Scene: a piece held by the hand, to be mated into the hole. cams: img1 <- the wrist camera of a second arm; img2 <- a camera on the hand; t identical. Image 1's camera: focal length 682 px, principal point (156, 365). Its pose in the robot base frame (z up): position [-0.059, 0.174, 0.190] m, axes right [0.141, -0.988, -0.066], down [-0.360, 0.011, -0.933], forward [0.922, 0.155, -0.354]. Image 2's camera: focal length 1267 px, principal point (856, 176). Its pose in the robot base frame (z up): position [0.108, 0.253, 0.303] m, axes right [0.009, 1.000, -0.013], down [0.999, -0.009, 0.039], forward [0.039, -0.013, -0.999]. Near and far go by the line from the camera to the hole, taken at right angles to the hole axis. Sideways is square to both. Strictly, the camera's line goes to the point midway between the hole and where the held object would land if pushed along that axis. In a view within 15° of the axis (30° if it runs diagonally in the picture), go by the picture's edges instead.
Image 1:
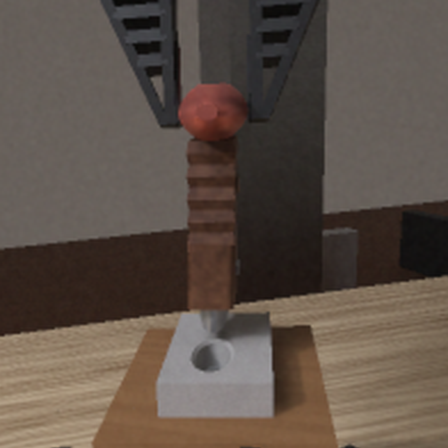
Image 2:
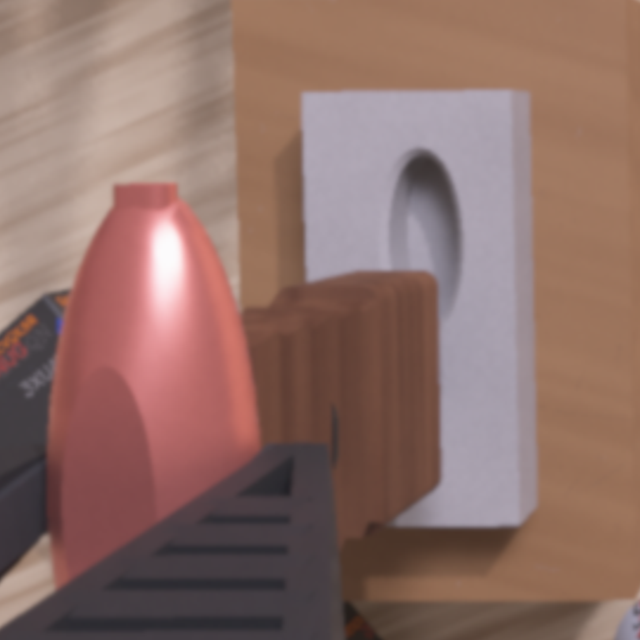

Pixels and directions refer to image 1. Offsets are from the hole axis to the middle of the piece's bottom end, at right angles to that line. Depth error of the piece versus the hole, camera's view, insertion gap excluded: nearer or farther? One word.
farther
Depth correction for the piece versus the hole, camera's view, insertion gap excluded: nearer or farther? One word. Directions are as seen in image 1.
nearer
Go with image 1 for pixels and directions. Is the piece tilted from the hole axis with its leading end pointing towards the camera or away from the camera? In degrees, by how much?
away, 1°
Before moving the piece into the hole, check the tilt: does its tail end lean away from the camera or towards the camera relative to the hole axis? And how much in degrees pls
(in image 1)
towards, 1°
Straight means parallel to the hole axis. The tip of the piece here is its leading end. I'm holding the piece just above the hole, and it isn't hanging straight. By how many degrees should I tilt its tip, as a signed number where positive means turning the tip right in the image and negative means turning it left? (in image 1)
2°
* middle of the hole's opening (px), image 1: (212, 354)
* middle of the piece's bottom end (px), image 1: (214, 322)
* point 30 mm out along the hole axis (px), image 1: (208, 250)
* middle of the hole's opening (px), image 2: (421, 242)
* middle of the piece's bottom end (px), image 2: (417, 370)
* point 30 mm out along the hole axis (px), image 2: (331, 265)
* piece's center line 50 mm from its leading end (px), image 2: (222, 460)
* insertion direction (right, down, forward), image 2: [0.01, -0.04, 1.00]
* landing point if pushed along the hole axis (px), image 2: (427, 364)
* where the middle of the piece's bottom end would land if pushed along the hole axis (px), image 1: (214, 334)
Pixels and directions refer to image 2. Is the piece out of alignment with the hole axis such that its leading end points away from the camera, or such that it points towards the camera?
towards
